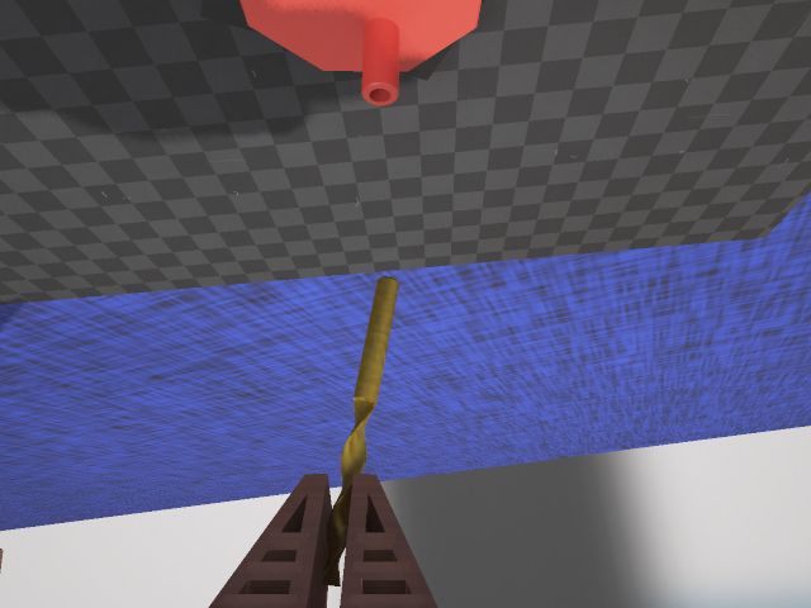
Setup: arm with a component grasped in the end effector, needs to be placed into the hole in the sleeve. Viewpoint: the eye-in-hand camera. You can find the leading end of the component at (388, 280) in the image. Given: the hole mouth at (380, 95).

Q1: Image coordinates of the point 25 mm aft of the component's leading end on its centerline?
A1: (364, 401)

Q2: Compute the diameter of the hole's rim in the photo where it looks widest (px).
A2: 22

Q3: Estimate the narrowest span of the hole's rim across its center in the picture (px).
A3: 13

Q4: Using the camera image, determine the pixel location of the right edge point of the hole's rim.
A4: (391, 95)

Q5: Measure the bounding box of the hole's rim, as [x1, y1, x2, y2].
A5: [369, 88, 391, 102]

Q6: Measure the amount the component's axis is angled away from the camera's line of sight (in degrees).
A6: 66

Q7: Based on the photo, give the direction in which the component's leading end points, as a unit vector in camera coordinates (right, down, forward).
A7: [0.17, -0.91, 0.37]

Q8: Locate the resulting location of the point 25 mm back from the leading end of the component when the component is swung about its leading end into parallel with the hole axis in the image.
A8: (387, 406)

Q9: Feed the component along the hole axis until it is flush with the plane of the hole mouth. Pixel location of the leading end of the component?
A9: (390, 94)

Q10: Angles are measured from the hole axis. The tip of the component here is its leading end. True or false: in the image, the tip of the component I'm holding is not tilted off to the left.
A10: True

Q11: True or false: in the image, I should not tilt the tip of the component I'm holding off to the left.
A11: False

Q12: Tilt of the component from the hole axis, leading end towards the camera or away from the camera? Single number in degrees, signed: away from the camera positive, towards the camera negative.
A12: 6

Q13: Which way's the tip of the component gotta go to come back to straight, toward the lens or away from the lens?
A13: Toward

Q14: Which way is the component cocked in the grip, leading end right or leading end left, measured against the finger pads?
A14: right
